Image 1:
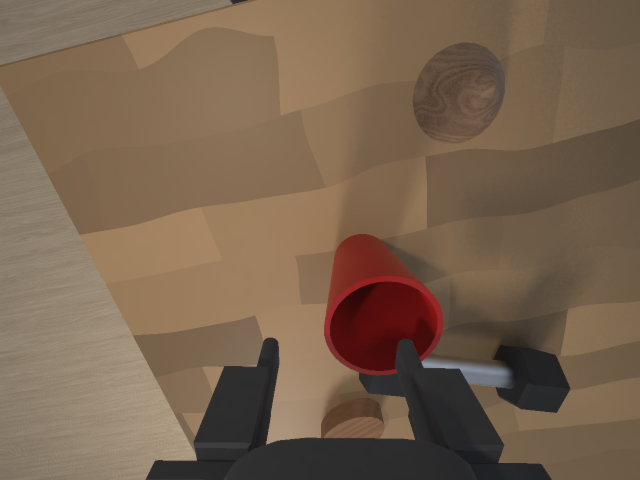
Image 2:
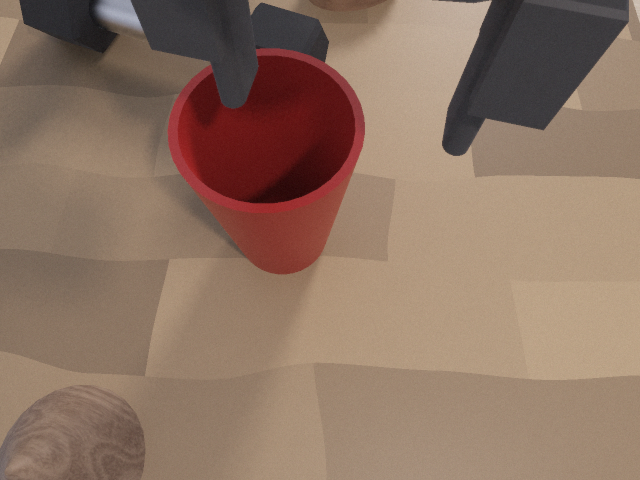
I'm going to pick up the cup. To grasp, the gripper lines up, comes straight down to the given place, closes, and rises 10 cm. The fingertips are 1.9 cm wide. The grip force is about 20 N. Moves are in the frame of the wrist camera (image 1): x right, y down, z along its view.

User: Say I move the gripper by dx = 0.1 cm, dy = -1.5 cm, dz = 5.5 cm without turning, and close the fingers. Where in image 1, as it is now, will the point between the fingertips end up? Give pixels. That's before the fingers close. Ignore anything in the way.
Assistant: (333, 298)

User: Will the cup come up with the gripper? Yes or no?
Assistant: Yes
